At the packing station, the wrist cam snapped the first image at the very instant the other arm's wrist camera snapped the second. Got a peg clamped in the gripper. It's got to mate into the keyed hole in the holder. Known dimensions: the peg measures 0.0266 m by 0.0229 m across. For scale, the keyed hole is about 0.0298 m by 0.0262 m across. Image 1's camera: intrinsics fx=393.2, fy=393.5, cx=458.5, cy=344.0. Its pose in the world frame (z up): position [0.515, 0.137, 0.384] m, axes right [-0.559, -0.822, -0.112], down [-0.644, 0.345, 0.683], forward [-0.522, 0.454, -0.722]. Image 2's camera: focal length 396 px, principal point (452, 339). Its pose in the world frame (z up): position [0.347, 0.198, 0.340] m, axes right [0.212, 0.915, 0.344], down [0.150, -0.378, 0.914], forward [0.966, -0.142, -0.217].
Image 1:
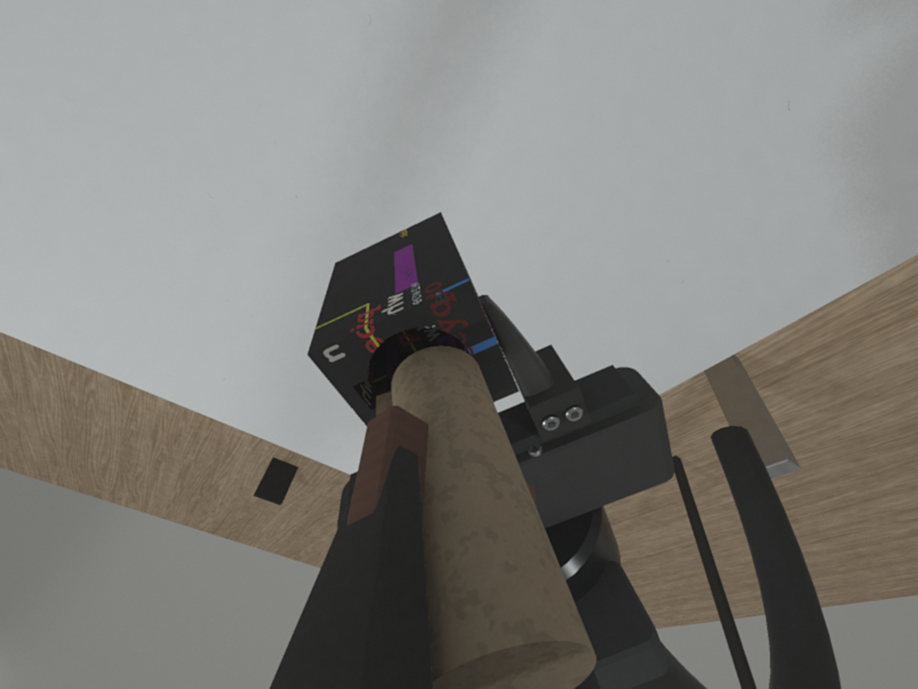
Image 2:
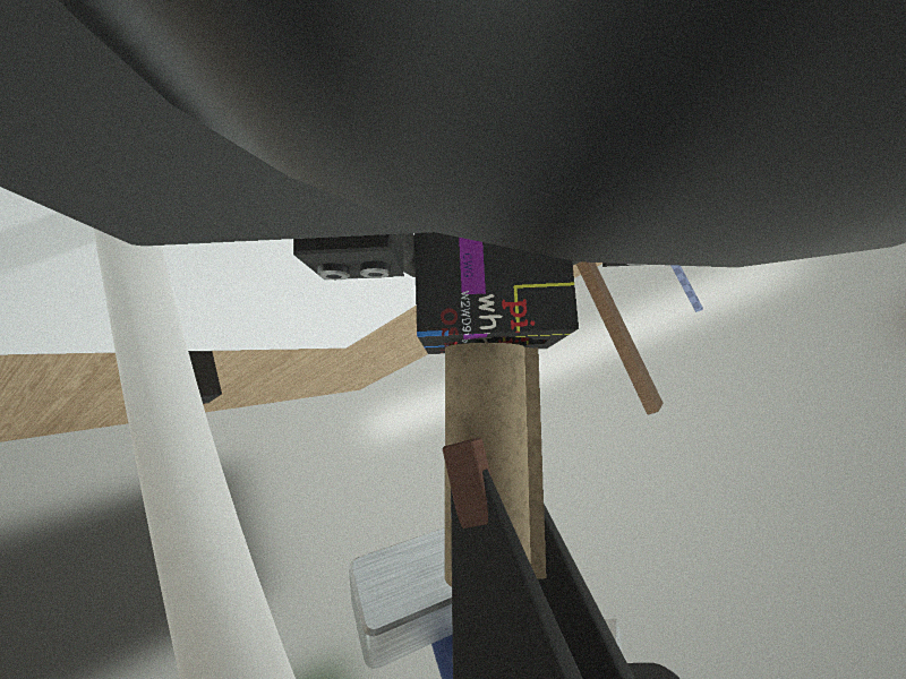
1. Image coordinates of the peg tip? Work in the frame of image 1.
(437, 384)

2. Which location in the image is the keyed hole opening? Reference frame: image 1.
(421, 372)

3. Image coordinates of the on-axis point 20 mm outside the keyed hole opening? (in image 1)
(427, 430)

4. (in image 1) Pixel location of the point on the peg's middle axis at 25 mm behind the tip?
(455, 460)

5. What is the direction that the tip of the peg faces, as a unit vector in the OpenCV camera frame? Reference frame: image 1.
[-0.19, -0.52, 0.83]

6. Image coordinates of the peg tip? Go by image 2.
(484, 348)

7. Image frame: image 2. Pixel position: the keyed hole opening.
(491, 344)

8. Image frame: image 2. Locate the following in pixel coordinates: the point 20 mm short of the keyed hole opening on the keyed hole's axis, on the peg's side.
(495, 411)

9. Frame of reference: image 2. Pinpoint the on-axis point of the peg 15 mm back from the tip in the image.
(485, 400)

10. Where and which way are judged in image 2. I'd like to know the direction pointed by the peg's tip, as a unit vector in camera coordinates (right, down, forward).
[0.00, -0.99, 0.16]

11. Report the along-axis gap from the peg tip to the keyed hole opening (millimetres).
2

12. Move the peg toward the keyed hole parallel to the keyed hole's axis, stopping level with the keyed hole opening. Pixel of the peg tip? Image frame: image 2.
(484, 342)

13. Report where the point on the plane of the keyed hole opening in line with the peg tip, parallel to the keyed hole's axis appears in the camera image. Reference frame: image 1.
(436, 380)

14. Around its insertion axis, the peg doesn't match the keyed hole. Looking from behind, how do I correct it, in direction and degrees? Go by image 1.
Counter-clockwise by 7°

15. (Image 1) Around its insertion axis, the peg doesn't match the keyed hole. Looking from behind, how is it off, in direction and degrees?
Clockwise by 7°

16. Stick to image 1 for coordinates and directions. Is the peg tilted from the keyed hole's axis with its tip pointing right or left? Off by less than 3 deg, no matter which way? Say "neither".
neither

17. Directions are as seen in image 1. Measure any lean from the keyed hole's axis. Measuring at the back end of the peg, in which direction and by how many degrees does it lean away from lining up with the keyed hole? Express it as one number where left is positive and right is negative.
-2°

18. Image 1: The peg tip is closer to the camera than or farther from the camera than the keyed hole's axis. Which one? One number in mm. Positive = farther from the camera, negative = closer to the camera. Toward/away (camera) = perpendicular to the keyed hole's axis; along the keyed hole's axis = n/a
3

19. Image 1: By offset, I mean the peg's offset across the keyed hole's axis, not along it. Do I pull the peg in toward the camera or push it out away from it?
Pull it in toward the camera, 3 mm.

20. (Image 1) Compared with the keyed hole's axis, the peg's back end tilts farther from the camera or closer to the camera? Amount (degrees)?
1 deg closer

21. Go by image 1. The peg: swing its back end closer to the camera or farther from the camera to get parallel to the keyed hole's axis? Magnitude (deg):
1 deg farther

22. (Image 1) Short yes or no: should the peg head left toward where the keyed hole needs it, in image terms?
Yes

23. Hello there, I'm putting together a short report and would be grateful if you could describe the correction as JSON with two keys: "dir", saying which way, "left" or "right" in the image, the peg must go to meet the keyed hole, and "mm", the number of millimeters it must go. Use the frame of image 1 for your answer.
{"dir": "left", "mm": 4}

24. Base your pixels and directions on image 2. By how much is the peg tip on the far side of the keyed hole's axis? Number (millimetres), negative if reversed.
-4
